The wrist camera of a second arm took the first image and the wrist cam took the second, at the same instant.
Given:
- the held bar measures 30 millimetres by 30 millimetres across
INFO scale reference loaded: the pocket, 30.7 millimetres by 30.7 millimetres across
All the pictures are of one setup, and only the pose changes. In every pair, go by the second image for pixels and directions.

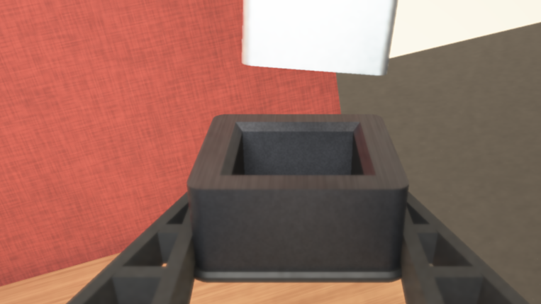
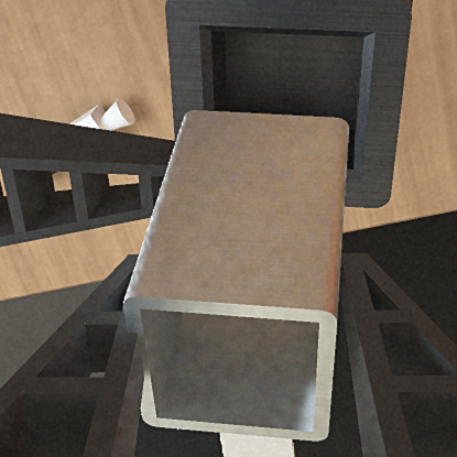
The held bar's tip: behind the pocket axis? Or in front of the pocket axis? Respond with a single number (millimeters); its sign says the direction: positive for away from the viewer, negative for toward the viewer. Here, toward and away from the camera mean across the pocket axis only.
4

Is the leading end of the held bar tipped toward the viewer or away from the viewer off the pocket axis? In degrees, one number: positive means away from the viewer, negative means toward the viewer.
-4

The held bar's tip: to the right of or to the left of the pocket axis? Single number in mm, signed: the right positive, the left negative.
-1

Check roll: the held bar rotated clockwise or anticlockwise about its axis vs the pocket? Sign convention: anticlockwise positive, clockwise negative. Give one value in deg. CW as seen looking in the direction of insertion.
0

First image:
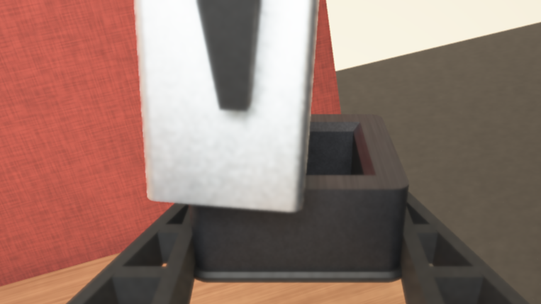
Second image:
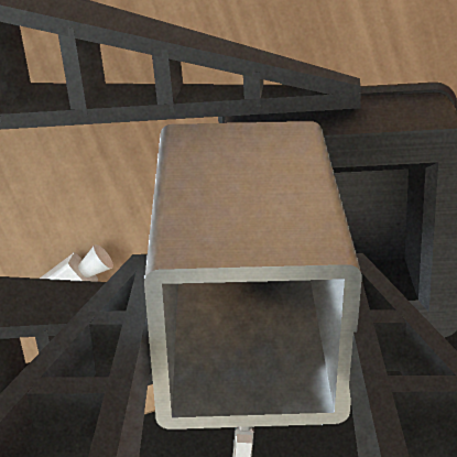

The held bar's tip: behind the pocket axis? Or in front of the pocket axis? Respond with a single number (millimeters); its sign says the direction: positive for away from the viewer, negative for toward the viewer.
-15

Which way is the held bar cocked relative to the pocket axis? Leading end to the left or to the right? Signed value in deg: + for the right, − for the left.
-2

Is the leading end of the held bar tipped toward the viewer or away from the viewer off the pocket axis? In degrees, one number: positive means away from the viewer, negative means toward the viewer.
-4

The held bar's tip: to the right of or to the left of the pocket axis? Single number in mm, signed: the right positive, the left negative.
-20

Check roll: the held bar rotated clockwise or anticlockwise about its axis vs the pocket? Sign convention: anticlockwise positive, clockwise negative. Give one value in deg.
-3

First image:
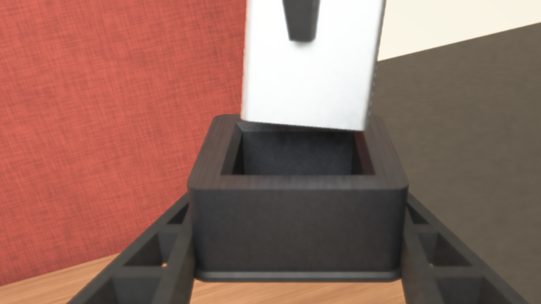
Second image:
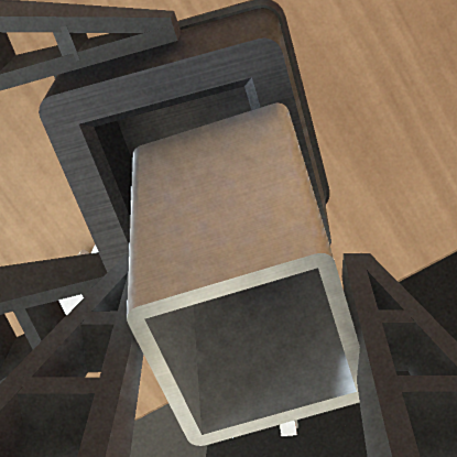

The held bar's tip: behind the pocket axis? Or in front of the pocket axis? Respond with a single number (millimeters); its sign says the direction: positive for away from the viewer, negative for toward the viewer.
-2

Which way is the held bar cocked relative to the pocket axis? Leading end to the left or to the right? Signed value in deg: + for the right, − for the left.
-6

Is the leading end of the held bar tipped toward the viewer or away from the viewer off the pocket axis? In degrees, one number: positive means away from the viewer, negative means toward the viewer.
-3

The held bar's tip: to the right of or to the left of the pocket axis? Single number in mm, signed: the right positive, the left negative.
8

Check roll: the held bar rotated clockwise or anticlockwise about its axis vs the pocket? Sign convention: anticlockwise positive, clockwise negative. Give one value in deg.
1
